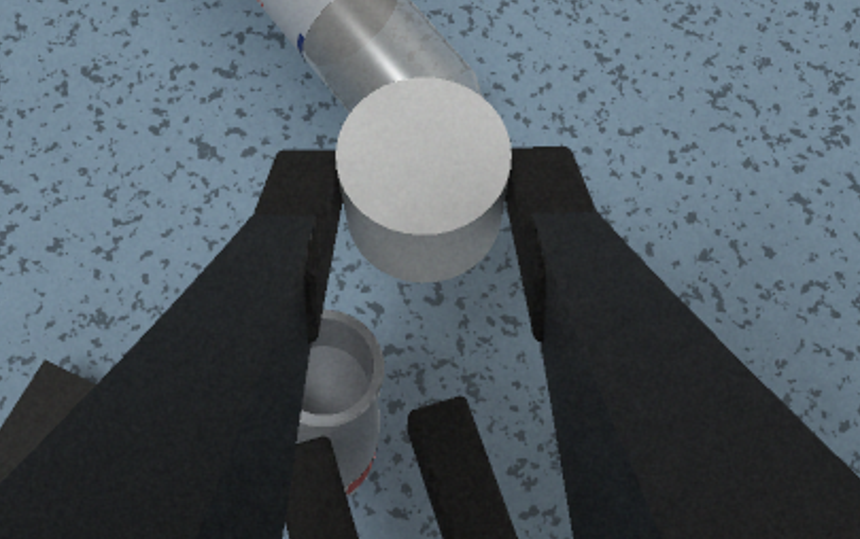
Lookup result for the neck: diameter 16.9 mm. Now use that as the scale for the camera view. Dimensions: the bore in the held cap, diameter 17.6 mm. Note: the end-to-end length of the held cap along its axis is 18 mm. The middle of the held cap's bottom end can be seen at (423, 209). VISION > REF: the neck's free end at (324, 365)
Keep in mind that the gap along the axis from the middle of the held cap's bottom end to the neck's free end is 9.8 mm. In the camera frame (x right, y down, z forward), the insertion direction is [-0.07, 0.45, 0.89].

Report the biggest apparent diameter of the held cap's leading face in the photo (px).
156

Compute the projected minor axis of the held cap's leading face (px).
142

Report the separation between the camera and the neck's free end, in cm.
14.5 cm

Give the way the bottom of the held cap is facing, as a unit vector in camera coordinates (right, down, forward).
[0.04, 0.41, 0.91]

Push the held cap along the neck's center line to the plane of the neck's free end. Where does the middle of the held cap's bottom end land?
(416, 238)

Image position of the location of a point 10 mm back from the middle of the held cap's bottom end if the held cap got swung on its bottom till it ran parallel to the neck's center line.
(431, 176)

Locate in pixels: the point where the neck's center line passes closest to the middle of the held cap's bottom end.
(325, 343)

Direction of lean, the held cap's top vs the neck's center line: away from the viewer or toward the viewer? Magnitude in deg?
3 deg toward

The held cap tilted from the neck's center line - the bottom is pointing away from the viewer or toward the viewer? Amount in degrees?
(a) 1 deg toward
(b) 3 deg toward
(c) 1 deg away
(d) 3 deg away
d

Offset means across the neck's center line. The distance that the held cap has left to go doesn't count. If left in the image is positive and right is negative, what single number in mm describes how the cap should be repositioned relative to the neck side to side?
+10.1 mm

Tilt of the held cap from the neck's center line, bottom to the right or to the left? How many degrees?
6 deg right

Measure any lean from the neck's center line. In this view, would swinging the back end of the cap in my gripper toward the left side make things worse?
Yes

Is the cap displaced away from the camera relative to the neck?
Yes

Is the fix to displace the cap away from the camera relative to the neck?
No
